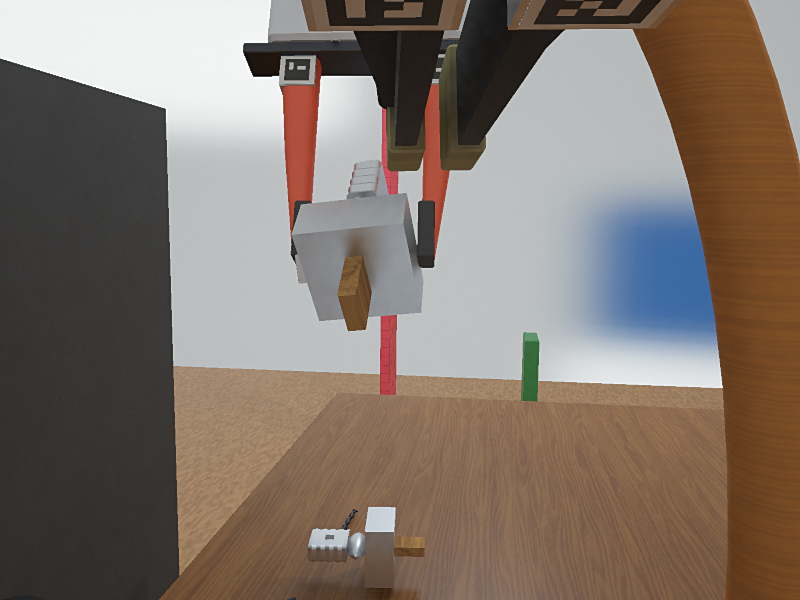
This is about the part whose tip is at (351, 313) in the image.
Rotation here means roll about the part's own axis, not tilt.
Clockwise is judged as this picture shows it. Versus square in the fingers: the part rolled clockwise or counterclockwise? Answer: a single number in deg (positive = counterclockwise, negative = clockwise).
+8
